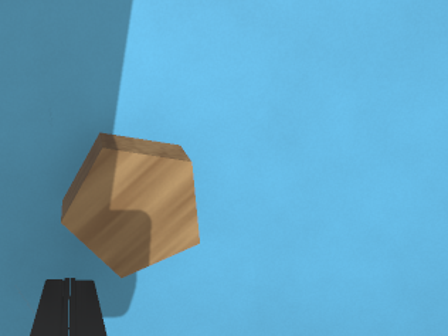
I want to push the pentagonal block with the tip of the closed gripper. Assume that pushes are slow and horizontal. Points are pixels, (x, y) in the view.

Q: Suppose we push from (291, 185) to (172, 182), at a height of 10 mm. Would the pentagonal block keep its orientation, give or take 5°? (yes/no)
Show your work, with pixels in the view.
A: In the view, it goes mostly left.
The center of mass is at (132, 200). Projected to the push's height, it's at (133, 204).
The push's line passes above the center of mass.
Pushing left, above the center of mass, turns it counterclockwise.
Answer: no
